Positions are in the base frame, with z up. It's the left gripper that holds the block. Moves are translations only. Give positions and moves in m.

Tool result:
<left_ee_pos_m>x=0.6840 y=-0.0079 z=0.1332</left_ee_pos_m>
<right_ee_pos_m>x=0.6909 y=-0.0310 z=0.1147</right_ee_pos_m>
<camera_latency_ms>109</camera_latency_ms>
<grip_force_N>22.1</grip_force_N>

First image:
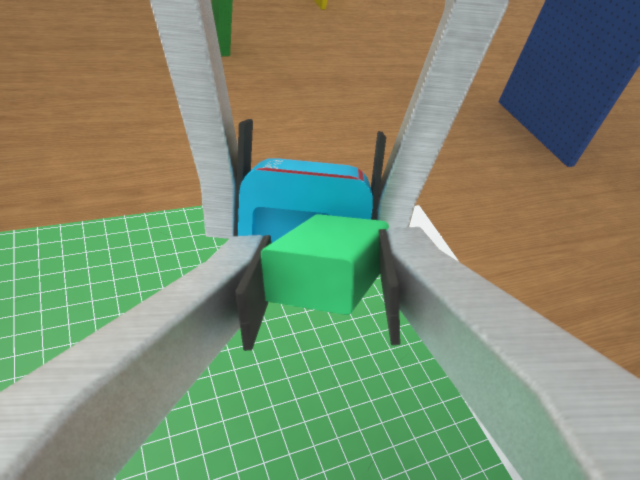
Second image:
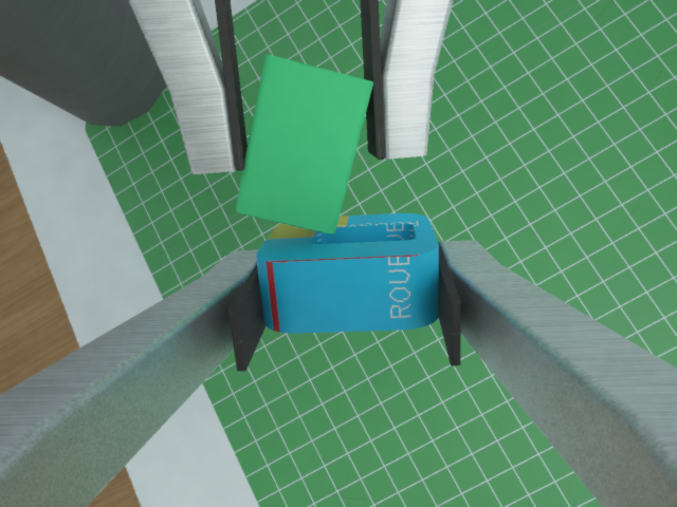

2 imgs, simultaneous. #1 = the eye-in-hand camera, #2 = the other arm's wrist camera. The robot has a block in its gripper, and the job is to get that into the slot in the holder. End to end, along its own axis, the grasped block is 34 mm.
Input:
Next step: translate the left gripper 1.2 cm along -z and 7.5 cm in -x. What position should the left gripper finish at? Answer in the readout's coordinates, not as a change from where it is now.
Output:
x=0.6090 y=-0.0079 z=0.1212
